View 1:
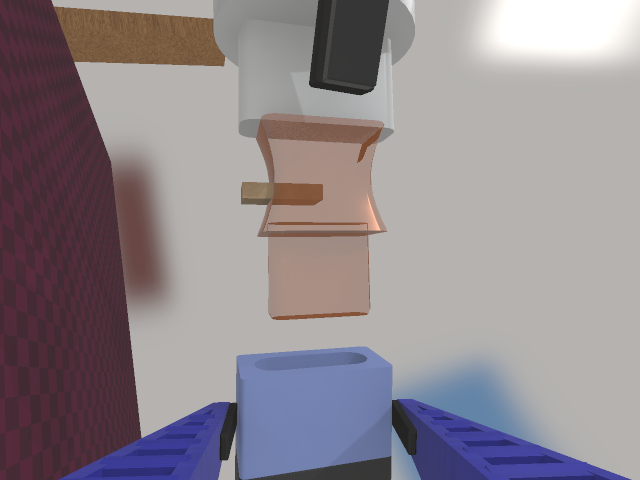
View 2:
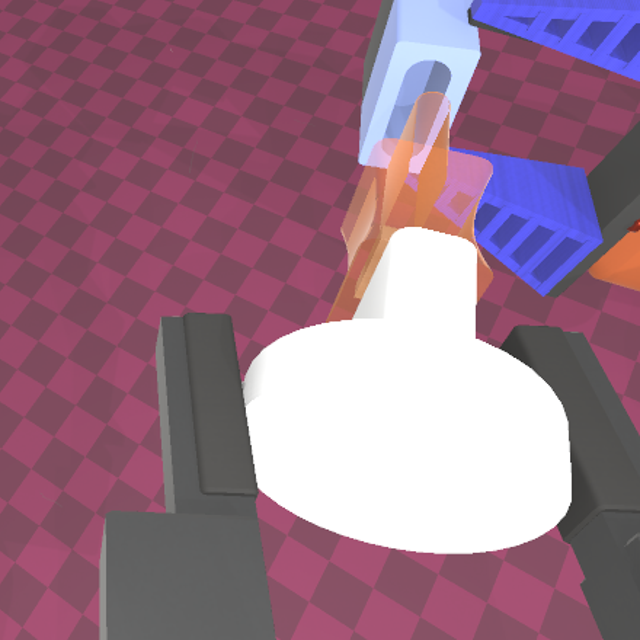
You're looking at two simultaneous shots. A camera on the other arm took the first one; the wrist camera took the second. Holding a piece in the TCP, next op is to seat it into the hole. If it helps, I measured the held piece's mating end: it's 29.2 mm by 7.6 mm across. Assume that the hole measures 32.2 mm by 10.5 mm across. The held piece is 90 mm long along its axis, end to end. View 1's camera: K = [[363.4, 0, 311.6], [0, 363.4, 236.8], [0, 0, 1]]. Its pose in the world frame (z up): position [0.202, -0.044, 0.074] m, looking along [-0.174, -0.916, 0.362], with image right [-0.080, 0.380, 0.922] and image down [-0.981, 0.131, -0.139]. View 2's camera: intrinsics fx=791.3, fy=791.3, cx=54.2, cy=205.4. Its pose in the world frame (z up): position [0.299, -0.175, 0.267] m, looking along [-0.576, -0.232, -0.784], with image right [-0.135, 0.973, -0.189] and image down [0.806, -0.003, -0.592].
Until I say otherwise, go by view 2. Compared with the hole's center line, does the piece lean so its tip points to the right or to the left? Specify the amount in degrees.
4° right
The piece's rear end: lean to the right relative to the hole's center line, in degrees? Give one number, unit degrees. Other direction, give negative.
-4
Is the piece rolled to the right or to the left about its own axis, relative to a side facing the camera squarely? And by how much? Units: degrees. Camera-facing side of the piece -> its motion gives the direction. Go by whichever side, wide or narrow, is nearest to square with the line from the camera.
14° right
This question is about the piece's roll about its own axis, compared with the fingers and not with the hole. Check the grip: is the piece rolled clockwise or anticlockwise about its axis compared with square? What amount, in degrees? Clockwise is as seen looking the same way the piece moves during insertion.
1° anticlockwise
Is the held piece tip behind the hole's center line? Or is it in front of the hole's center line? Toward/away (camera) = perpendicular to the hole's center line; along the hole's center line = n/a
in front
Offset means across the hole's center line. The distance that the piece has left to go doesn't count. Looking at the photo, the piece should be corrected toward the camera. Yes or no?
No
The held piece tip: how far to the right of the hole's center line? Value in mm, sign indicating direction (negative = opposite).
0.5
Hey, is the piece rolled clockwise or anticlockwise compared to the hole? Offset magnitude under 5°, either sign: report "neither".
neither
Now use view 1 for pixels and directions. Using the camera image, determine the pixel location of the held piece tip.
(320, 315)
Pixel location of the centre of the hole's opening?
(312, 360)
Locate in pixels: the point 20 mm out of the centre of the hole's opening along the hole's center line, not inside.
(313, 288)
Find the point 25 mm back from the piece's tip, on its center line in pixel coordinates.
(318, 227)
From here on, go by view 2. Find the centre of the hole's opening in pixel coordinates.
(414, 112)
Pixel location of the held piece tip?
(417, 136)
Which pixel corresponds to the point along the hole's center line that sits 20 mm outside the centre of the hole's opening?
(415, 164)
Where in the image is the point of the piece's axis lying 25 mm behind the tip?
(410, 208)
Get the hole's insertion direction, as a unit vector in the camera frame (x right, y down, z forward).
[0.29, -0.70, 0.65]
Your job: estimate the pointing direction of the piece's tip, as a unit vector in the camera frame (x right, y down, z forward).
[0.35, -0.70, 0.63]
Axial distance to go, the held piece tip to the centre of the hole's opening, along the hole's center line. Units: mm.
12.4 mm
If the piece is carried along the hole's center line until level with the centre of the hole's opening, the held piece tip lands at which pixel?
(416, 104)
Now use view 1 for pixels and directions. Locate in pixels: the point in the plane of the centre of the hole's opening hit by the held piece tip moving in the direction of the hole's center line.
(320, 359)
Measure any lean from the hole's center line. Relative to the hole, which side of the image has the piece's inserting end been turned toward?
Right
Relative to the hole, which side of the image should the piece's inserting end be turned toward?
Left
